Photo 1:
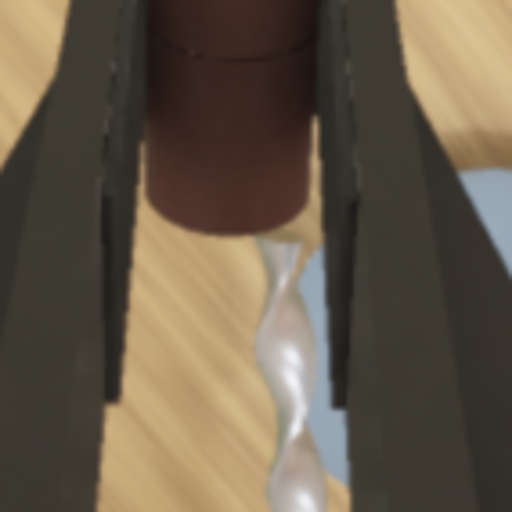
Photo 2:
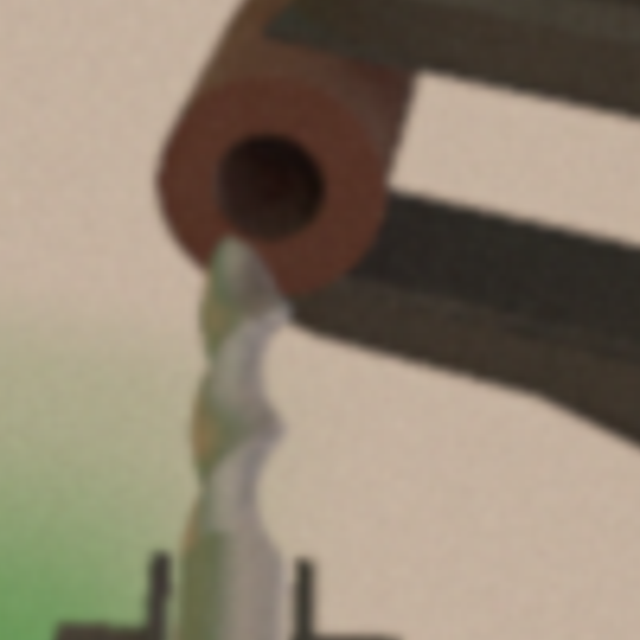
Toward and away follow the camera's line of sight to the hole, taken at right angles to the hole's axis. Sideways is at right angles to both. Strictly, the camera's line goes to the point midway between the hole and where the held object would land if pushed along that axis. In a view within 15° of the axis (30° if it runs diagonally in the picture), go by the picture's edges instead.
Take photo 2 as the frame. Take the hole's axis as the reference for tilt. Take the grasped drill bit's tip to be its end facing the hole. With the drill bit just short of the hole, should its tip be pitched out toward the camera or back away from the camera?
Back away from the camera

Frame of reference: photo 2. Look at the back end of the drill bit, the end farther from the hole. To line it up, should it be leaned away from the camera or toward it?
Toward it

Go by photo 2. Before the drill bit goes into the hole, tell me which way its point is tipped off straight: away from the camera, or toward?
Toward

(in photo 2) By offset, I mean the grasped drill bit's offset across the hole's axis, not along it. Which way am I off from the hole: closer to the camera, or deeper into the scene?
Deeper into the scene.

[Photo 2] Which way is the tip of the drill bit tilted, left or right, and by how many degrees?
Left, 8 degrees
